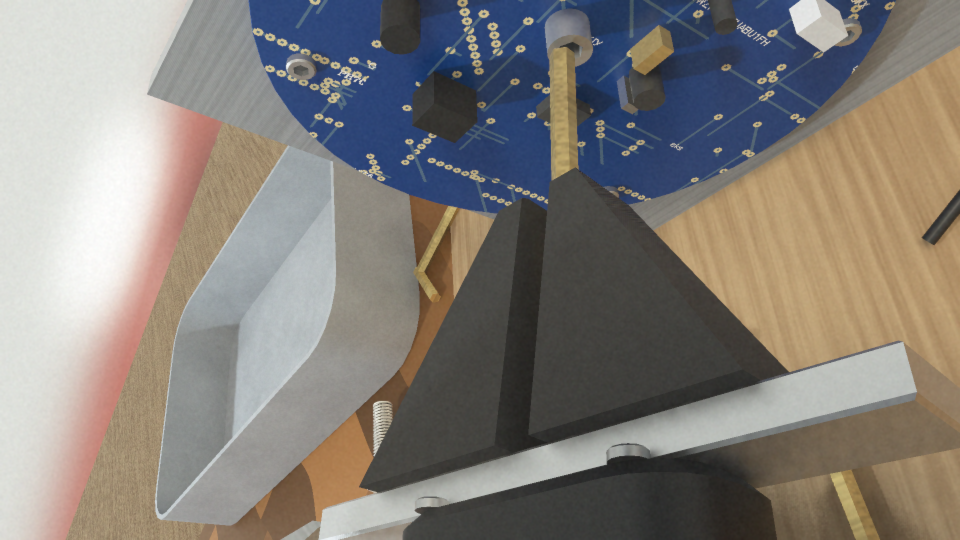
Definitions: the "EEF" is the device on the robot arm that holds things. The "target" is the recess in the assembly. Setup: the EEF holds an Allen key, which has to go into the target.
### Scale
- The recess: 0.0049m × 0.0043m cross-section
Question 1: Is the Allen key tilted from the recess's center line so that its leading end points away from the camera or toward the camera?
toward
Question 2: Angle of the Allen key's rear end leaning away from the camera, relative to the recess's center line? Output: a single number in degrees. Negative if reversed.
4
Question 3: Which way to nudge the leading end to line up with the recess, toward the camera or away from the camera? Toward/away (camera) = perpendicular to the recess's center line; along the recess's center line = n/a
away
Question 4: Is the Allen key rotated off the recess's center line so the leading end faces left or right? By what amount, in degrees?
right, 4 degrees
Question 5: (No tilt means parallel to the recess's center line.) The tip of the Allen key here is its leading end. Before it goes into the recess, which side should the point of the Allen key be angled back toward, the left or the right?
It should be angled back toward the left.
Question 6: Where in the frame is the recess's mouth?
[570, 51]
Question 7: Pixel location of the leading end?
[561, 53]
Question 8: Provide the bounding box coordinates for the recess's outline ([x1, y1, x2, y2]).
[557, 42, 582, 60]
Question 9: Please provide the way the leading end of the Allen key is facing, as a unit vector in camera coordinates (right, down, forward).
[0.02, -0.91, 0.40]
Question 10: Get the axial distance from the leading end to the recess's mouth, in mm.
1.7 mm
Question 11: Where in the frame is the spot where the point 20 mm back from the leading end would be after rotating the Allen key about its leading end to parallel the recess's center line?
[571, 141]
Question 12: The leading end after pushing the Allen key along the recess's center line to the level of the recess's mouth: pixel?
[561, 46]
